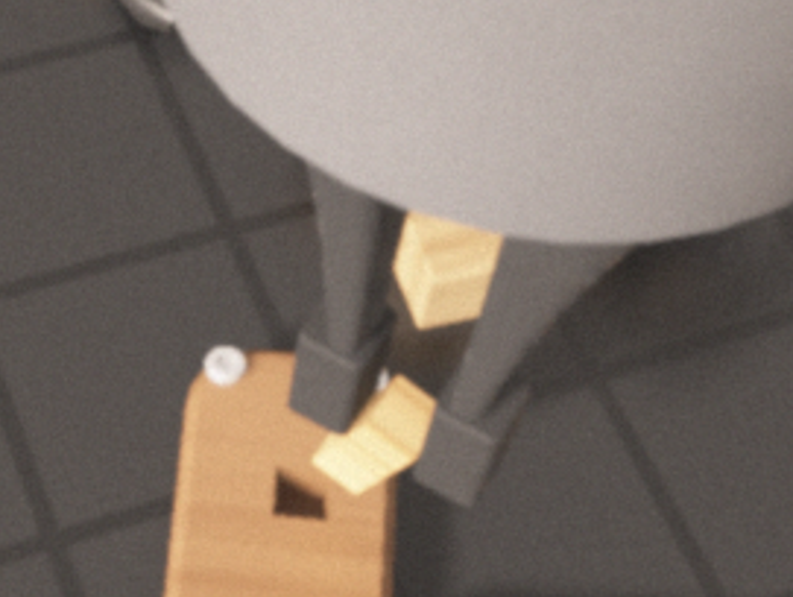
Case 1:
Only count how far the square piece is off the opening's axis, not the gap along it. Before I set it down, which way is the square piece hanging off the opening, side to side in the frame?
Right
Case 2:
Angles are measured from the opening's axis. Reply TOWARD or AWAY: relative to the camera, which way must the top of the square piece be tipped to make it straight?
AWAY
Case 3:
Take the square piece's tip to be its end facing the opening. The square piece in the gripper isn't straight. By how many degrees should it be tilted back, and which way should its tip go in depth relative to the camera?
14.2°, tip toward the camera
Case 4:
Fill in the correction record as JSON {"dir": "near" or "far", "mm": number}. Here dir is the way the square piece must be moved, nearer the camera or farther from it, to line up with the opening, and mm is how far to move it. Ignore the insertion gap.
{"dir": "near", "mm": 2}
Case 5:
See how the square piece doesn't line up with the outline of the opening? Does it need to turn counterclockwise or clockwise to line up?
counterclockwise
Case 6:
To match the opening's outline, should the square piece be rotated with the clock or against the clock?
against
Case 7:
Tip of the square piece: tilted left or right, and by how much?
Left by 14.4°
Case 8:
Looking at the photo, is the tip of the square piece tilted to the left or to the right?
To the left.
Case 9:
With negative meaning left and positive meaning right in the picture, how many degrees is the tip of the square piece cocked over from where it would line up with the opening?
-14.4°
